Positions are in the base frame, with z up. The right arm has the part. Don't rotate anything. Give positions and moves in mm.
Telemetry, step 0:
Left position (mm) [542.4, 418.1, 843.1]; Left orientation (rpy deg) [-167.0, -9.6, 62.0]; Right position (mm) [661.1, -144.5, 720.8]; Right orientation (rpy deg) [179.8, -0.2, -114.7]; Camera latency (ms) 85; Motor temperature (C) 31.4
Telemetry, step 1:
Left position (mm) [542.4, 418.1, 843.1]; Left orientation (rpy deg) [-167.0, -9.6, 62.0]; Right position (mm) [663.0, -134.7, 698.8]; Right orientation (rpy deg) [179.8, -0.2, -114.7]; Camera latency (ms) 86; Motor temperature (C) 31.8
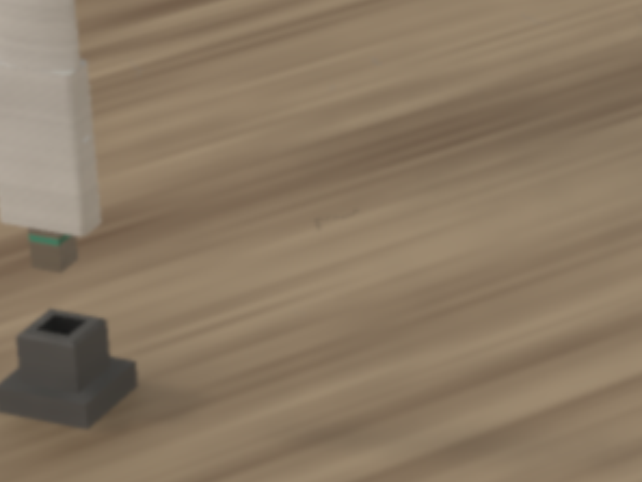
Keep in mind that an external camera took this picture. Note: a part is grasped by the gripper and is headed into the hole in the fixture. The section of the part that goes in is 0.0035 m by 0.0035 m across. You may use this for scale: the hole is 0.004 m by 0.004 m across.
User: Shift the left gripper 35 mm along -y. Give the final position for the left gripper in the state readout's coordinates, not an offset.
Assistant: [542.4, 383.1, 843.1]
